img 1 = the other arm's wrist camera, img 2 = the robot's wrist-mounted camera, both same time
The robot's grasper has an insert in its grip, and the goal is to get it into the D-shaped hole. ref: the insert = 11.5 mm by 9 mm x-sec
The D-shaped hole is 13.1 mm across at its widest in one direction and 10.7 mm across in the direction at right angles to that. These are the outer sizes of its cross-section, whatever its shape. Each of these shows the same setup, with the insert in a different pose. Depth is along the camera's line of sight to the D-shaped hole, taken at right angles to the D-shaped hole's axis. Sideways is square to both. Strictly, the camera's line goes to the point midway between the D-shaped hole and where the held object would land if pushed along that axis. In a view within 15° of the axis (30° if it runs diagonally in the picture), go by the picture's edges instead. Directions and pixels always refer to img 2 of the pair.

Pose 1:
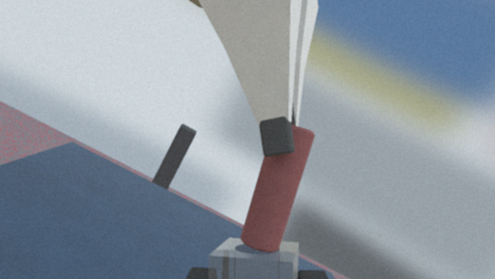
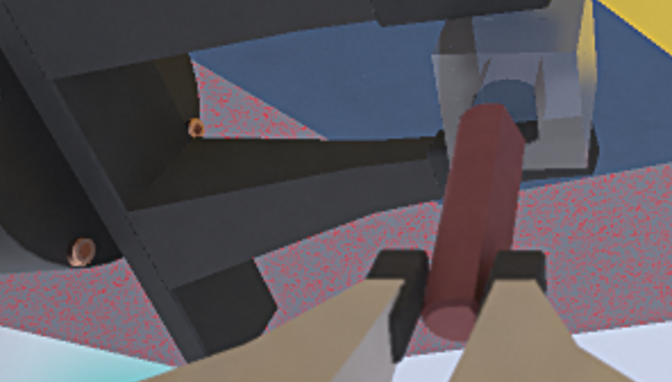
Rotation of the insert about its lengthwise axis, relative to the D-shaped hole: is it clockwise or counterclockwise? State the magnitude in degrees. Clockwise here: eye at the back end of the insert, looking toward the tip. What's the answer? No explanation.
Counterclockwise, 14 degrees
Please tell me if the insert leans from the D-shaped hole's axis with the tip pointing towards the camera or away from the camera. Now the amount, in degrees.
Towards, 15 degrees
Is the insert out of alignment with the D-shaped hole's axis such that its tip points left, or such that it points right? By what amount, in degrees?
Left, 5 degrees

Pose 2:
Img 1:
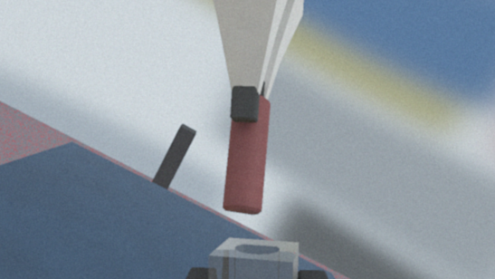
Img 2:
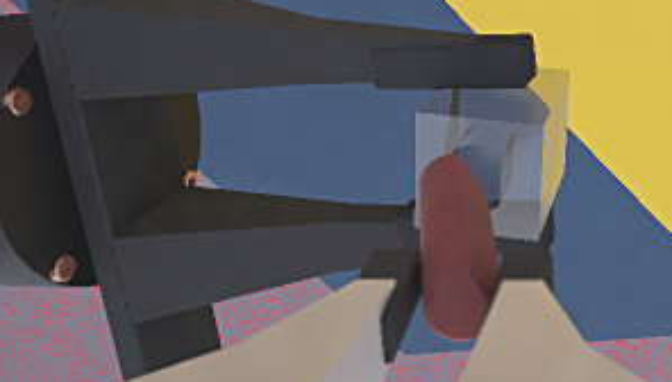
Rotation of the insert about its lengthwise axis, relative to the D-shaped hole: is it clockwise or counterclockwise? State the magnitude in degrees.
Counterclockwise, 32 degrees
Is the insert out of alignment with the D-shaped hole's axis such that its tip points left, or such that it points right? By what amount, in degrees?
Left, 17 degrees

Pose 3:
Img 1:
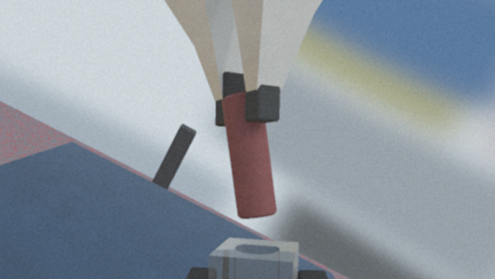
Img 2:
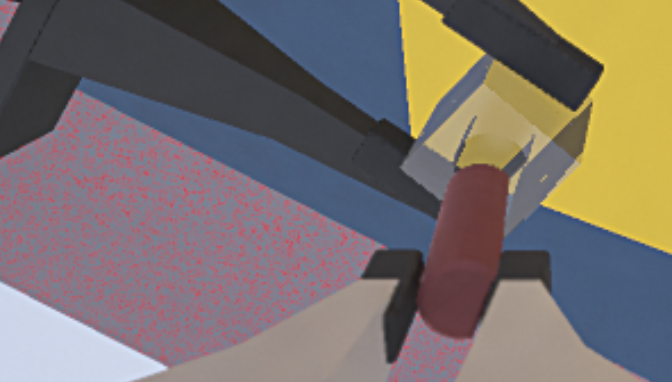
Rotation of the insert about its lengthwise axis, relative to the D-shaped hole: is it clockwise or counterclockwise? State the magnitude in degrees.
Counterclockwise, 19 degrees
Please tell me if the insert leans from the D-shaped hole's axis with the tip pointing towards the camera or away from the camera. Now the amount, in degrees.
Away, 8 degrees
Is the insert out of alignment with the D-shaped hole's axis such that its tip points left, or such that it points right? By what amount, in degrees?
Left, 5 degrees

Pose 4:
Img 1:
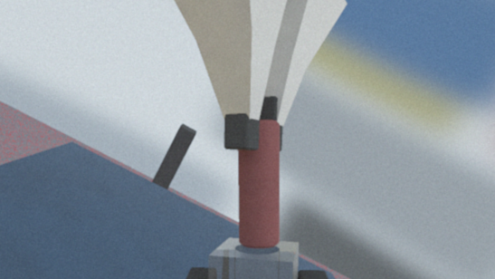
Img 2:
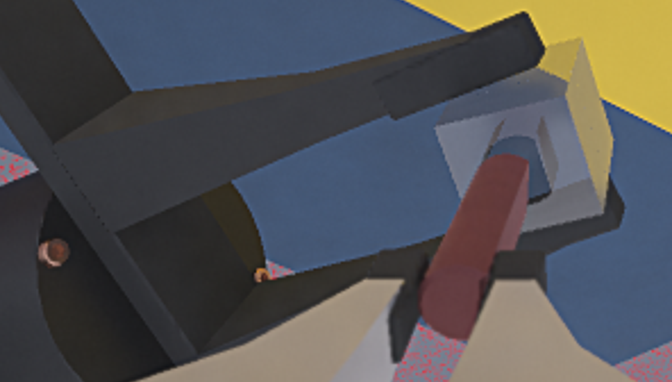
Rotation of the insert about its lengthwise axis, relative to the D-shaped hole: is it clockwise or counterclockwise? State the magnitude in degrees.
Clockwise, 20 degrees
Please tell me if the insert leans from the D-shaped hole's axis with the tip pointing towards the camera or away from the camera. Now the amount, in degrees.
Away, 1 degree
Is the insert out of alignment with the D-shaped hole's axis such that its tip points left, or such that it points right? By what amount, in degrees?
Right, 1 degree

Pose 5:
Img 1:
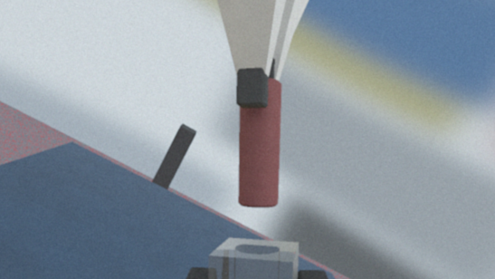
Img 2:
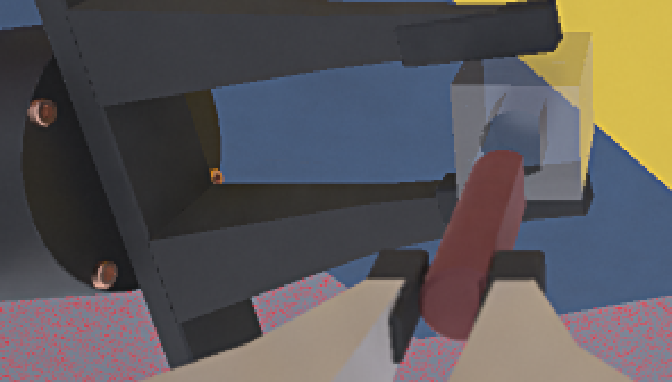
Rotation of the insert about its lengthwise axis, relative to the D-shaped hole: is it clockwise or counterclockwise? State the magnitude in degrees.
0 degrees
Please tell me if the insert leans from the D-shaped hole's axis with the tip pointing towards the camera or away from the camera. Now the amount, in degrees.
0 degrees
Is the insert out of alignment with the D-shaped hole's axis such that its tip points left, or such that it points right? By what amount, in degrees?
0 degrees

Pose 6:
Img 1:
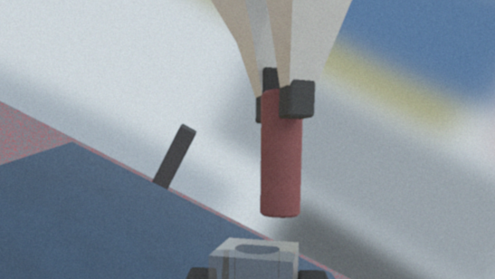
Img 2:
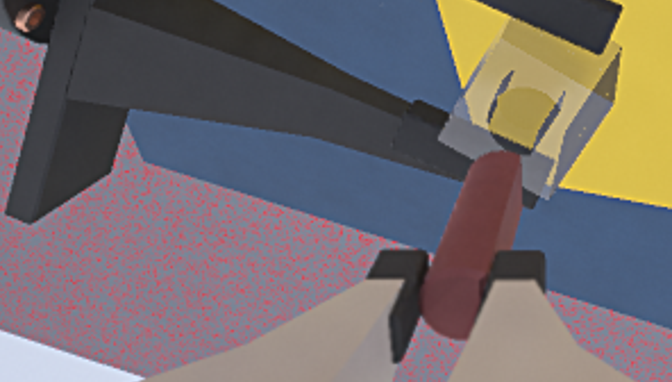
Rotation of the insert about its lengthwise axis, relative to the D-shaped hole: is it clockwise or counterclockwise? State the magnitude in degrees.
Counterclockwise, 31 degrees
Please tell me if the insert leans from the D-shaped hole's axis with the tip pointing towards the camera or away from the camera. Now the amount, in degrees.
0 degrees
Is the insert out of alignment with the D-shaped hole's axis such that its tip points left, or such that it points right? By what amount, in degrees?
Left, 1 degree
